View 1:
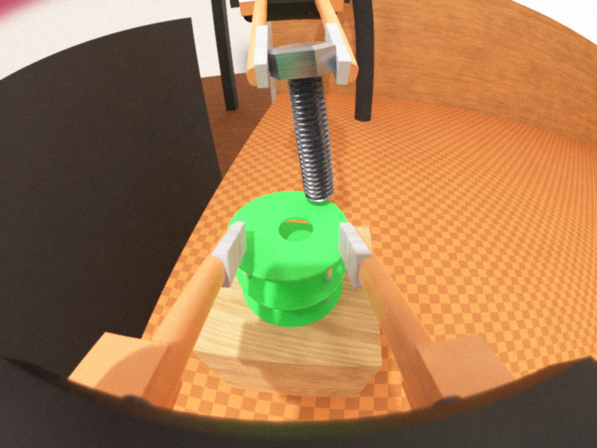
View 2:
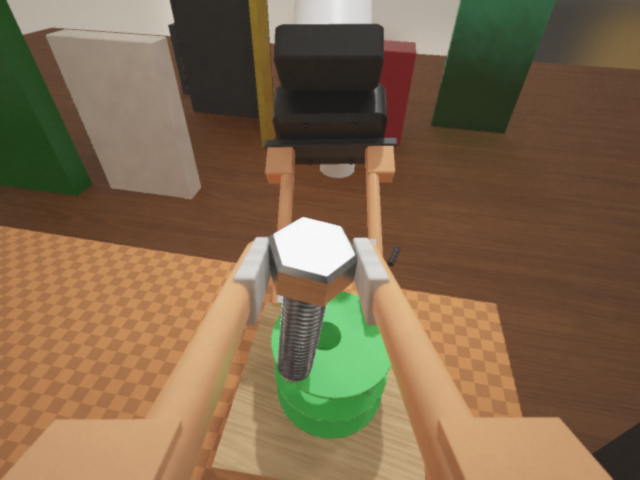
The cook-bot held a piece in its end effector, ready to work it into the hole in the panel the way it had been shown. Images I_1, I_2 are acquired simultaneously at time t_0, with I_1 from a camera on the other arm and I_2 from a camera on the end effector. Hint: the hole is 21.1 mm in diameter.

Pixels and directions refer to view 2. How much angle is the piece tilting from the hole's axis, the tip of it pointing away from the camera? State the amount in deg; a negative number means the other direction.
2
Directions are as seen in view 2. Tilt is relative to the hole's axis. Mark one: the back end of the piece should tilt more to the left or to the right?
left
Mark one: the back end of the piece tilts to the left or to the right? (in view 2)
right
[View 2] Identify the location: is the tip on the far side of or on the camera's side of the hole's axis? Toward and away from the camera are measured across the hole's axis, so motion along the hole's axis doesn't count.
camera's side
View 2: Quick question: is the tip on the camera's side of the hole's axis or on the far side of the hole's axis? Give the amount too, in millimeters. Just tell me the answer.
camera's side, 23.9 mm
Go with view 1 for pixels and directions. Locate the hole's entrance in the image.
[295, 228]
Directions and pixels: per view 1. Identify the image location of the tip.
[319, 193]
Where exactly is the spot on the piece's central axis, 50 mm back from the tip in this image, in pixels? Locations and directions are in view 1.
[310, 121]
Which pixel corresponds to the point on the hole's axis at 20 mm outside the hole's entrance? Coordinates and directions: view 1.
[294, 202]
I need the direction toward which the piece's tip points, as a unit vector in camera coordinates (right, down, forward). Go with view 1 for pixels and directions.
[0.14, 0.74, 0.66]
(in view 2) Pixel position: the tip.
[294, 365]
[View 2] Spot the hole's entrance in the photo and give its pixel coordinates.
[324, 335]
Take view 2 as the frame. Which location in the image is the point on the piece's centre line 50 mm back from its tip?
[303, 312]
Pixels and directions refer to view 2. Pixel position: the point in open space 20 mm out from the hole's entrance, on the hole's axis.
[325, 315]
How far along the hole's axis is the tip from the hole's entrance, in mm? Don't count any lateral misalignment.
6.9 mm
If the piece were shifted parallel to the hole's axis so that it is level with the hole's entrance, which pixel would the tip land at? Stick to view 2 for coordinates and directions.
[295, 371]
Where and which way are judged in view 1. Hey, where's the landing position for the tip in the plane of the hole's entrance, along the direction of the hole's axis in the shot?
[319, 201]
